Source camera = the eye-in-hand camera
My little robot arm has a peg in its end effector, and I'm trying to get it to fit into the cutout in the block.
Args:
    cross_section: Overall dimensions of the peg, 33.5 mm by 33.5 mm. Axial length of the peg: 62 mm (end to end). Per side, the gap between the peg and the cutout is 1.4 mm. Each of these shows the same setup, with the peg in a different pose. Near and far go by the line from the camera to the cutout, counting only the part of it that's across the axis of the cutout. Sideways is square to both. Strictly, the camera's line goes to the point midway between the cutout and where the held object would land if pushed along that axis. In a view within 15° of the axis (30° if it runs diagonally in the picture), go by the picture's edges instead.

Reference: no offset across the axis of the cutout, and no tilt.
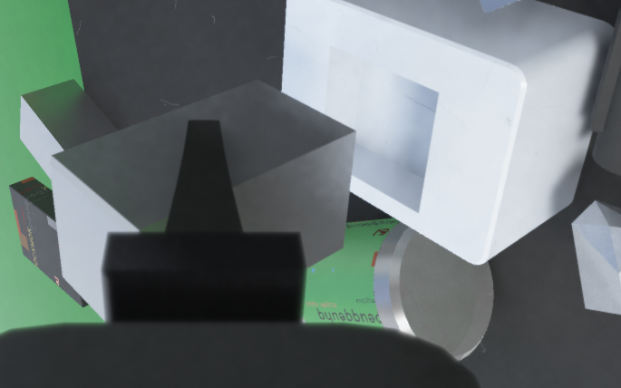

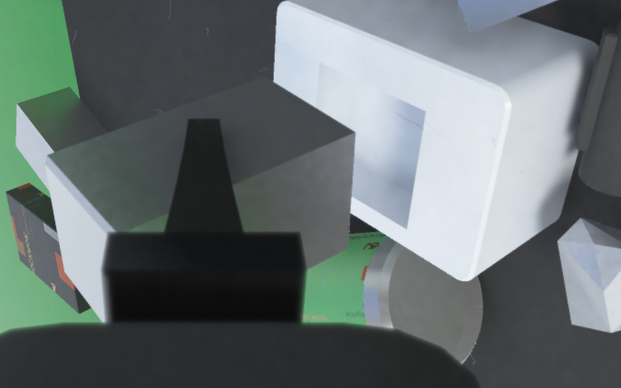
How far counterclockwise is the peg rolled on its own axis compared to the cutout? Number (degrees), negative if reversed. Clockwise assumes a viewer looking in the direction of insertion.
0

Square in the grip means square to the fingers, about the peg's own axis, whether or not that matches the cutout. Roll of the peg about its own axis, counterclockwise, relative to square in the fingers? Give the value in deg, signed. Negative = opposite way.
0

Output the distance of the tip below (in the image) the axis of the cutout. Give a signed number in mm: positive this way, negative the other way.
-2.5

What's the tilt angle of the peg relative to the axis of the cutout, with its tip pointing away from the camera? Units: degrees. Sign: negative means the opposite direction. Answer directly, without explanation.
-6

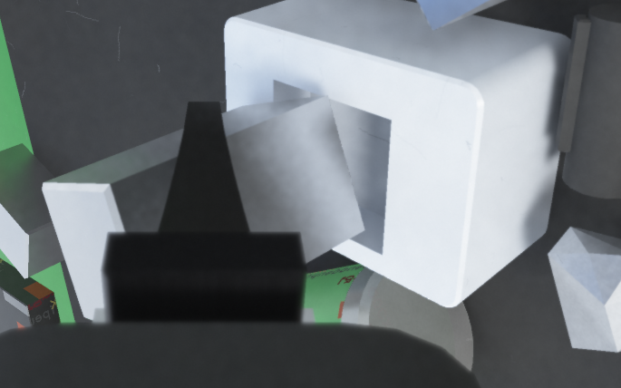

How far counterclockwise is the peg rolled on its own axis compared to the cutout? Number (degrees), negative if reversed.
22

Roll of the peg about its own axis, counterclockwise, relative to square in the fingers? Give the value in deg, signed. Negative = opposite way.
27

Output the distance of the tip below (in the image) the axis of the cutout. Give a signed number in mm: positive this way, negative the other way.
-3.3

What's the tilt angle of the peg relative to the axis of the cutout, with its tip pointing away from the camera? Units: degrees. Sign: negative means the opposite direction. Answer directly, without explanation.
-3

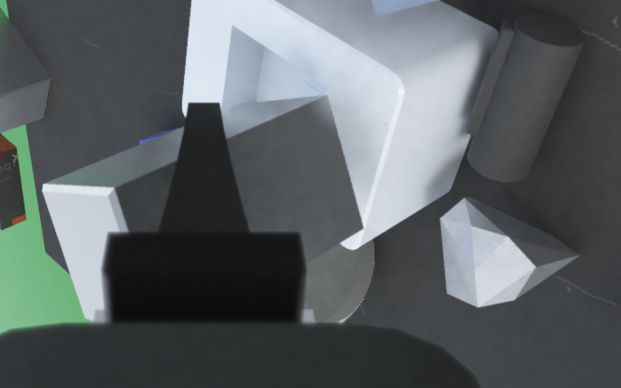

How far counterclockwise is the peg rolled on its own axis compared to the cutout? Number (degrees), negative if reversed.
35

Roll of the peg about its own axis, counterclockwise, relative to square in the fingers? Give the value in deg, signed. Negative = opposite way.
26

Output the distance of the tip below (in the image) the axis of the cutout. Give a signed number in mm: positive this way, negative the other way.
15.9

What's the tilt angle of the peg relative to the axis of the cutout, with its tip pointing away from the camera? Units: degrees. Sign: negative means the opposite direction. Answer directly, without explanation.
0

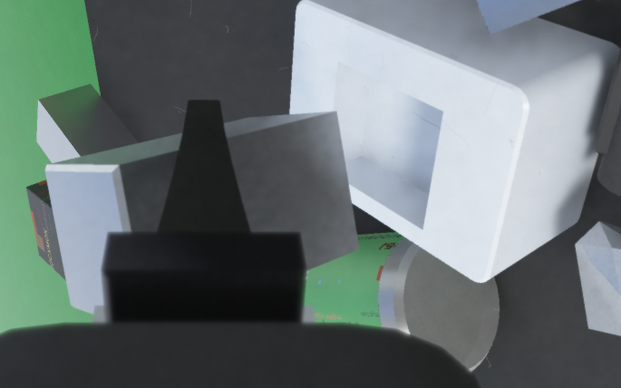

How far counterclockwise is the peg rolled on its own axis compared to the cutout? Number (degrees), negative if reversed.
26

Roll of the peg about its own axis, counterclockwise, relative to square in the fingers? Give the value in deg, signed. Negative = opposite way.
26

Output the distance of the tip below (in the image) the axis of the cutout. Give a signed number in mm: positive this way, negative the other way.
0.0

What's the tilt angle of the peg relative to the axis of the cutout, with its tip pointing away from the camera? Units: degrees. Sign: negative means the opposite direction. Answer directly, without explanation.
5

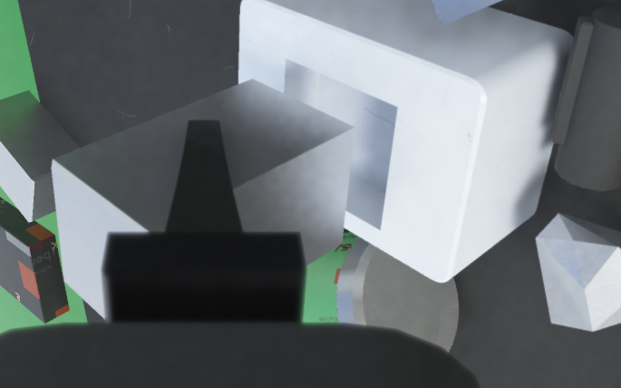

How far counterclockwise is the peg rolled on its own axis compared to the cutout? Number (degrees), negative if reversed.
0

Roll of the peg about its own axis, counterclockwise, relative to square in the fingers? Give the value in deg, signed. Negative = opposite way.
0

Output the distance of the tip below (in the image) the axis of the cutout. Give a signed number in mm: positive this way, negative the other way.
-0.4

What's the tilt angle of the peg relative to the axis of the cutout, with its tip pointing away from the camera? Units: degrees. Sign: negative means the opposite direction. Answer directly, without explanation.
0

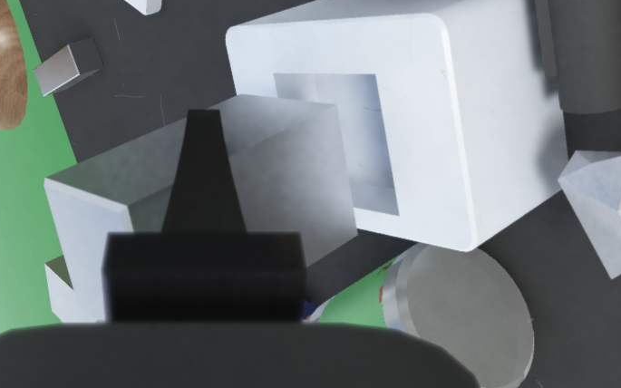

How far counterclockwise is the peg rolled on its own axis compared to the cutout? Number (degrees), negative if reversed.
-3

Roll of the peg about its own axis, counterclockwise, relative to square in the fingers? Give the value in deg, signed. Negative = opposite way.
17

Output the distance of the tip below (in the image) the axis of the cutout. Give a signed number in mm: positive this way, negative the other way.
0.8

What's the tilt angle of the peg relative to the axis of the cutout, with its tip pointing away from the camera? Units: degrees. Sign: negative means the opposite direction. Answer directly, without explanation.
0

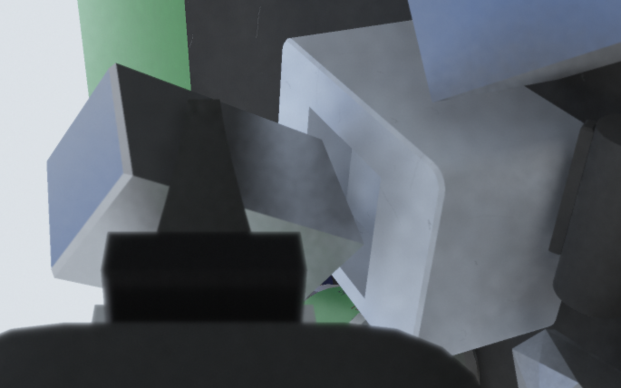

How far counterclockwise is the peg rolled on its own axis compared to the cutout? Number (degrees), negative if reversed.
-17

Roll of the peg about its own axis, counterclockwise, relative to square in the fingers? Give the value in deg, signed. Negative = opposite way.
-16

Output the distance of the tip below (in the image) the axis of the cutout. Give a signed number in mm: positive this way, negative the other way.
6.1

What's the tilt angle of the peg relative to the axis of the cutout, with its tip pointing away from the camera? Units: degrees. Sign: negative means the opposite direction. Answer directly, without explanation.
19
